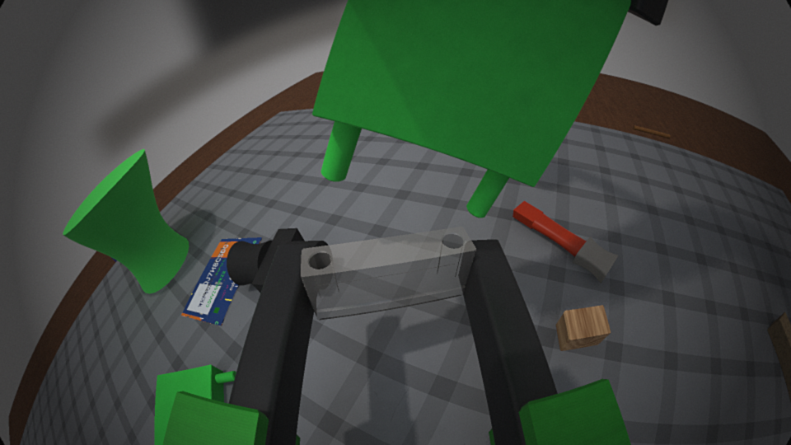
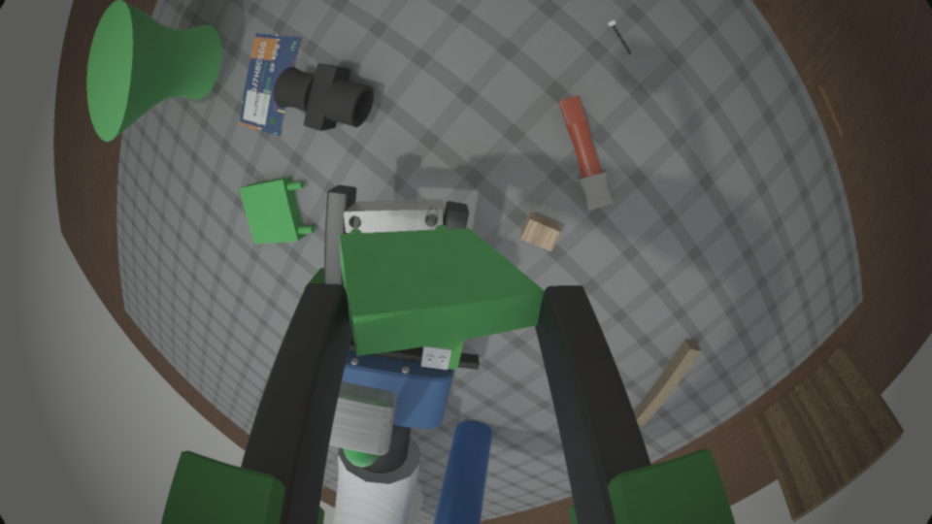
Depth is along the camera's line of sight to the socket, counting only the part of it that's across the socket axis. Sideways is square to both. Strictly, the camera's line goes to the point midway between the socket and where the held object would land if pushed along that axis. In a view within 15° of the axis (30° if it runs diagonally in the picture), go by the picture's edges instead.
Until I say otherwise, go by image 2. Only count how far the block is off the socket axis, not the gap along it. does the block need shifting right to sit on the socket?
no
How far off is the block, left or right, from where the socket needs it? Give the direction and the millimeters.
5 mm right
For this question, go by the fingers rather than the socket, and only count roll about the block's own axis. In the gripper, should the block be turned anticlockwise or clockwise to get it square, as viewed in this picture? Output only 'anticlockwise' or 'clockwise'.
anticlockwise
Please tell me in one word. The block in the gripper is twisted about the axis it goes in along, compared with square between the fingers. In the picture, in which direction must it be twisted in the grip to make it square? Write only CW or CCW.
CCW
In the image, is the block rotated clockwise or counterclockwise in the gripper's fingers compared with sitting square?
clockwise
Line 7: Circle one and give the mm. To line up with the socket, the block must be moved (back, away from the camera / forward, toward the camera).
Back, away from the camera, 3 mm
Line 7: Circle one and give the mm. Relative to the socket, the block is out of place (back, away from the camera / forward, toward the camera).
Forward, toward the camera, 3 mm
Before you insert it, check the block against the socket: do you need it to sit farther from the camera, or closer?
Farther
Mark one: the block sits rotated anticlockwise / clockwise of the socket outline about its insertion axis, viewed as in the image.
clockwise
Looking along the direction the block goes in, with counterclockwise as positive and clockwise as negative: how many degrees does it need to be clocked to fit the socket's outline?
5°
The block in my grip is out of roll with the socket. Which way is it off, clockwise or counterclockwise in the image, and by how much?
Clockwise, by 5°.
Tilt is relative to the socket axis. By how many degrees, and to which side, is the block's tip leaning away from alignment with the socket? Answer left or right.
19 degrees, left
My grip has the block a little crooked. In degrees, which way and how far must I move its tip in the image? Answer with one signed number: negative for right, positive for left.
-19°
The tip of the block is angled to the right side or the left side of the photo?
It is angled to the left side.
